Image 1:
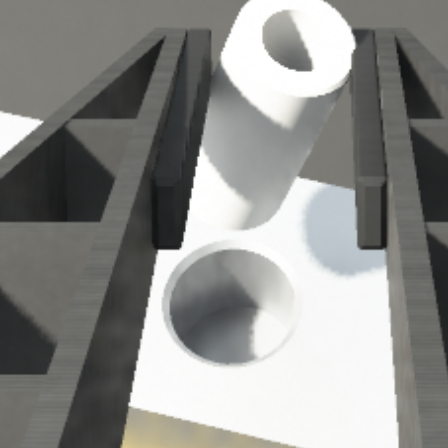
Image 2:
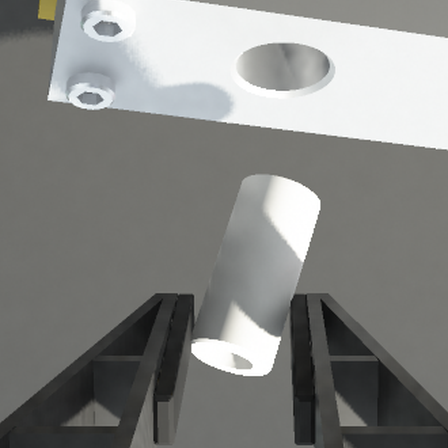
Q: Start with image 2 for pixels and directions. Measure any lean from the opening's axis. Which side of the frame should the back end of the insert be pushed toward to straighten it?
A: Right
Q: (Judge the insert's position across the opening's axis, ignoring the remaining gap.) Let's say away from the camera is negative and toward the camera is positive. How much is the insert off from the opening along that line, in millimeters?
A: -4 mm
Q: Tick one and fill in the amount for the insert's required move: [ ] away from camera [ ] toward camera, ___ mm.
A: Toward camera, 4 mm
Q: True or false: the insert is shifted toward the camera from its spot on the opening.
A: False
